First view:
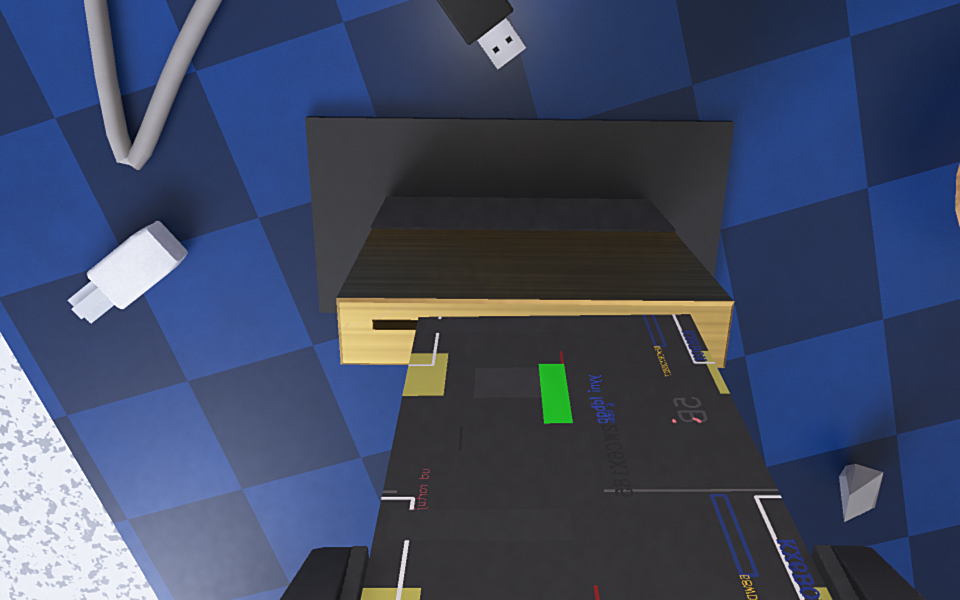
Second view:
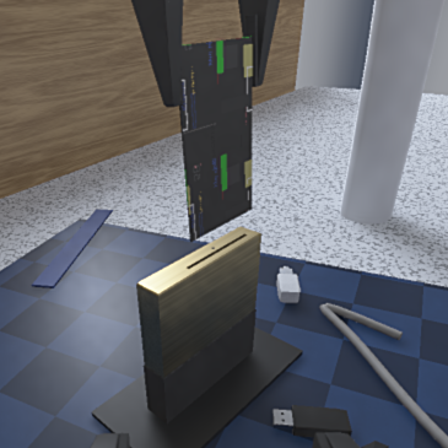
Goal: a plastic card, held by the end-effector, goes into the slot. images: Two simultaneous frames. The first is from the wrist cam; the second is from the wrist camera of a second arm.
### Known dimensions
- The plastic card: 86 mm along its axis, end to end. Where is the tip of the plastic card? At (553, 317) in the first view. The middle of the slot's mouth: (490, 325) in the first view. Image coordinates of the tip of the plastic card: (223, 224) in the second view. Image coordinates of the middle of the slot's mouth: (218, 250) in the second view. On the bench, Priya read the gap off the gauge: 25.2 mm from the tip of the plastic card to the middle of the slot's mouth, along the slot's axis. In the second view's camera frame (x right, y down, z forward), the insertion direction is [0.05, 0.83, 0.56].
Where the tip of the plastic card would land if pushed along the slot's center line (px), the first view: (544, 275)
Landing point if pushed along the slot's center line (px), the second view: (222, 265)
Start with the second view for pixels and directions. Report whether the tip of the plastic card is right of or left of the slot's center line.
Right
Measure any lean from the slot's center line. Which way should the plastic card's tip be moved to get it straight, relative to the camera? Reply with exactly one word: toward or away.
away
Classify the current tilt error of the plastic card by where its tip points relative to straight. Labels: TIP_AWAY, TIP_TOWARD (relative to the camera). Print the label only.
TIP_TOWARD
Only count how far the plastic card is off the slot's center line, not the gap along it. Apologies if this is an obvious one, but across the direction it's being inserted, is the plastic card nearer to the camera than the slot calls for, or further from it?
nearer
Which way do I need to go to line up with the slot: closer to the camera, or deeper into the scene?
Deeper into the scene.
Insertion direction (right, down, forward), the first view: [0.00, -0.37, 0.93]
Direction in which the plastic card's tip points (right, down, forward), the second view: [0.11, 0.86, 0.49]
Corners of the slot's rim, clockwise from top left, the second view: (185, 267), (244, 233), (247, 235), (189, 269)
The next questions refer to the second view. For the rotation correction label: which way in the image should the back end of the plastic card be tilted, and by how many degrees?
Right, 4°
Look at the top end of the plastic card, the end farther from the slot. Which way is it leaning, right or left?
Left
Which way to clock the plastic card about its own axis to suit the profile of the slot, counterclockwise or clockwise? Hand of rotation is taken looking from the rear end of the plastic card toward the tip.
Clockwise
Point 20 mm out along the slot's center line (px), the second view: (219, 219)
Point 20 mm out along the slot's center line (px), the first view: (490, 362)
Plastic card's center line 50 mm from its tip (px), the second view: (219, 126)
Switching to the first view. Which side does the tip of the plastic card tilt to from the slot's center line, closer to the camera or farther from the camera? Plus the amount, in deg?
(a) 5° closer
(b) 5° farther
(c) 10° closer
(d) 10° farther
a
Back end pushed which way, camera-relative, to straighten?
Toward the camera.
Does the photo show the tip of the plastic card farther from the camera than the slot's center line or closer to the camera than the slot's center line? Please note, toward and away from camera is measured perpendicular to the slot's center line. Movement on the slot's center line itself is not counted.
Closer
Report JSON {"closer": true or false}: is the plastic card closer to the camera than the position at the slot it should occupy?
{"closer": true}
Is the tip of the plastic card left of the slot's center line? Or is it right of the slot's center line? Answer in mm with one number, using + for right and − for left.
13.9
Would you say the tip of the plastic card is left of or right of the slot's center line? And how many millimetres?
Right, 13.9 mm
